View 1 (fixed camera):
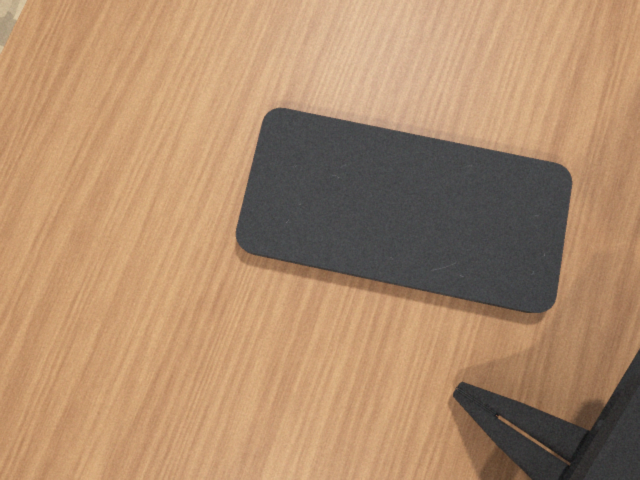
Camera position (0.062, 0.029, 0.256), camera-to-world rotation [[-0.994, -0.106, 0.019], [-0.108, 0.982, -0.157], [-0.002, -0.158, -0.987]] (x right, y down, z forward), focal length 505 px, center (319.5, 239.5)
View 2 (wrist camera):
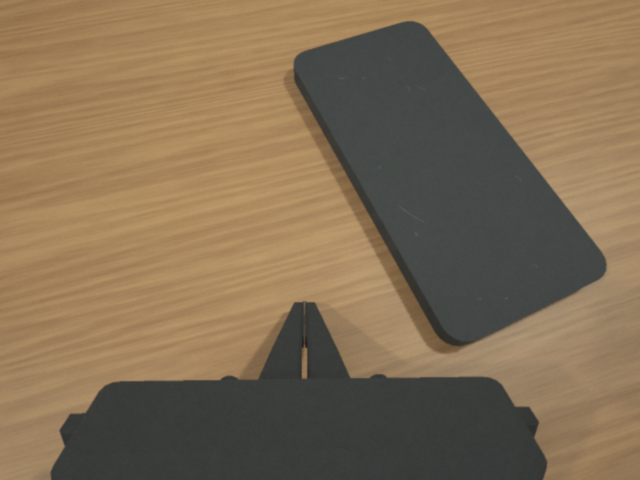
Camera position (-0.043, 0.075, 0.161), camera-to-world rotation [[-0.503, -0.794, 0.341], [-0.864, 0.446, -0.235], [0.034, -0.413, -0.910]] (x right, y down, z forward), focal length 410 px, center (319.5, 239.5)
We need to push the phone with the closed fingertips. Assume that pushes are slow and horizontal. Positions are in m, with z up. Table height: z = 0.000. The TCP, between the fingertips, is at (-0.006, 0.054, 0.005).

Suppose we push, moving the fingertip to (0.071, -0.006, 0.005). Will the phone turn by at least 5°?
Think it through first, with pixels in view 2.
The push goes from (304, 306) to (335, 111).
In view 2, it goes mostly up.
The center of mass is at (430, 157).
The push's line passes left of the center of mass.
Pushing up, left of the center of mass, turns it clockwise.
Answer: Yes

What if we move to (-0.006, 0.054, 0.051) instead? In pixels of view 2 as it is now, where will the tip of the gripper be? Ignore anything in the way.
(305, 263)

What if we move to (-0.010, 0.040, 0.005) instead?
(342, 296)

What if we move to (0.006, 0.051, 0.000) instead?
(297, 281)

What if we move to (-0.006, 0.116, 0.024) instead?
(132, 385)
